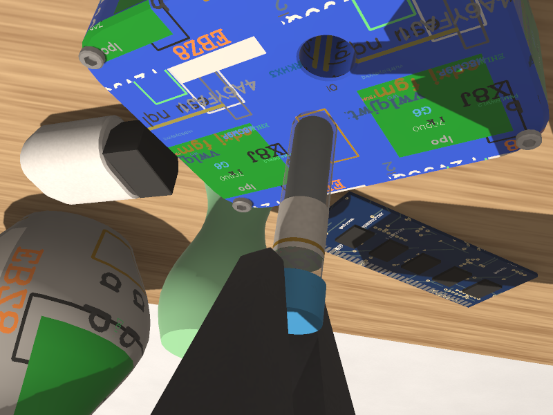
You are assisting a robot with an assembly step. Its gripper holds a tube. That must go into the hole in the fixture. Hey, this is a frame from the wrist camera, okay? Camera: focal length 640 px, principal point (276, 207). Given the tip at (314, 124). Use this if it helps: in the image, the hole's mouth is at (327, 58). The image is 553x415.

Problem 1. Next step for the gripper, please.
It's lined up and straight, so guide it straight in.
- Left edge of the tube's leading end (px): (294, 121)
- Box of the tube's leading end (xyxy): [294, 110, 335, 137]
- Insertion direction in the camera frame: [0.13, -0.83, 0.54]
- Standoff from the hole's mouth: 1.64 cm
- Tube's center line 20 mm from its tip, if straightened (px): (303, 217)
